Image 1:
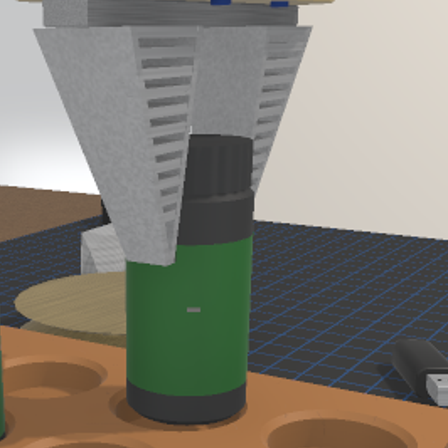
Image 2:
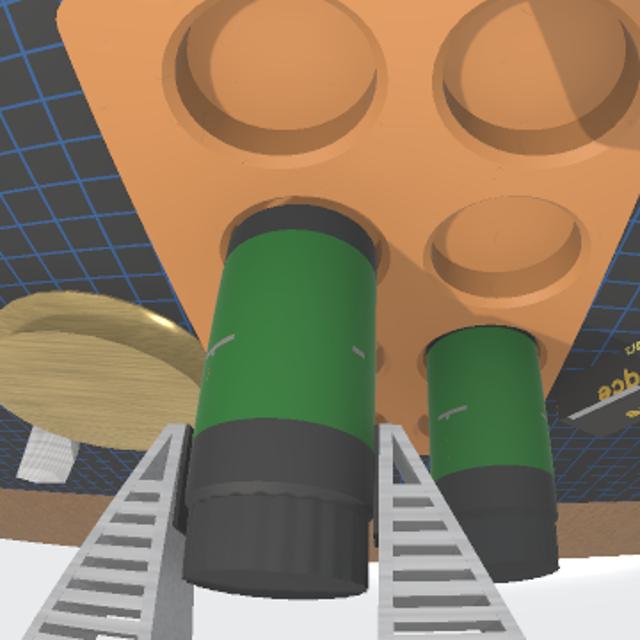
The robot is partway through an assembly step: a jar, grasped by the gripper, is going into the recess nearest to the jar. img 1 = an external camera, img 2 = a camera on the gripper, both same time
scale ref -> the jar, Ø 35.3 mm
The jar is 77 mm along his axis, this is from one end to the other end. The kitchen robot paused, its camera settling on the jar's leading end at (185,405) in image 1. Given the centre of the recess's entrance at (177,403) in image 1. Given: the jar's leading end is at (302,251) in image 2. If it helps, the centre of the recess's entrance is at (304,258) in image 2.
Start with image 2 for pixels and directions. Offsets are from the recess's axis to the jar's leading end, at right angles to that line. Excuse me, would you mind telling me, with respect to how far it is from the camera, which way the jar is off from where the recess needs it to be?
Too near the camera
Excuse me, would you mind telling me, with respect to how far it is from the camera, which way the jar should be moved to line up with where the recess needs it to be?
Farther from the camera
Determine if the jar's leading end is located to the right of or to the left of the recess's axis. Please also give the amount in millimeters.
left, 0.6 mm
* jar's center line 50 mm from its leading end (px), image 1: (188,239)
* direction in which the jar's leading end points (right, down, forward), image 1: [0.02, 0.94, 0.34]
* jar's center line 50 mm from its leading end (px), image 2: (283,446)
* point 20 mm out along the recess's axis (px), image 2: (297,326)
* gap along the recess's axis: 0.2 mm
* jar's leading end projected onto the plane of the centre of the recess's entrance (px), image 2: (302,251)
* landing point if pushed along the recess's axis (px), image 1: (185,405)
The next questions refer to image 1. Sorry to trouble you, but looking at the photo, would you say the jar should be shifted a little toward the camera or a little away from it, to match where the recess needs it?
away
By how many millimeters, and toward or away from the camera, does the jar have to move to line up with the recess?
1.2 mm away from the camera.
